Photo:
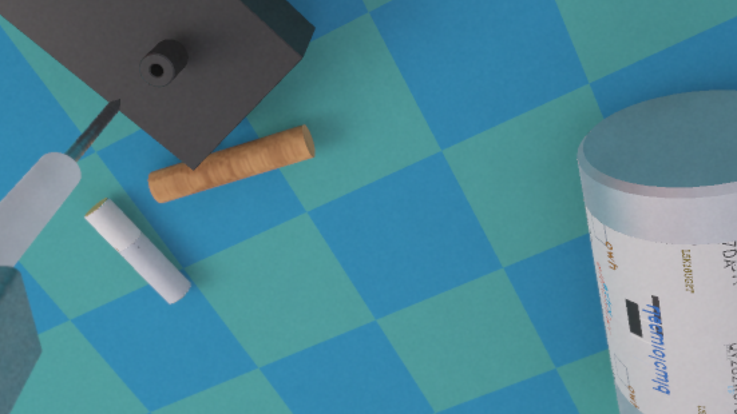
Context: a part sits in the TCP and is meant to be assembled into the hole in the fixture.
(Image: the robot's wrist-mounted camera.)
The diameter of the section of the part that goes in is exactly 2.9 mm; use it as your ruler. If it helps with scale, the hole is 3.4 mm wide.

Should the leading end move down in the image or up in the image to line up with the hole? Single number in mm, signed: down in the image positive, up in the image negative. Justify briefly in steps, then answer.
Leading end at (119,99), hole at (156,70)
Gap along the axis ≈ 22.1 mm
Pushed straight in, it lands at (149,70)
Its miss has a component of 0.1 px up in the image
Scale that way ≈ 3.78 px/mm
Offset = 0.1 / 3.78 = 0.0 mm
Answer: 0.0

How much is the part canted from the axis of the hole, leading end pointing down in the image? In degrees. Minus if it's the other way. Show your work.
Leading end at (119,99)
50 mm back along its center line: (19,218)
If it were straight, that would be at (15,201)
The difference has a component of 17.5 px down in the image
At about 5.37 px/mm, that's 17.5 / 5.37 = 3.3 mm
Its rear end leans asin(3.3 / 50) = 4° that way, so its leading end points up in the image
Answer: -4
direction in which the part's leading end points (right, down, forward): [0.02, -0.50, 0.87]
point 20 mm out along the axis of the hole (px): (130,96)
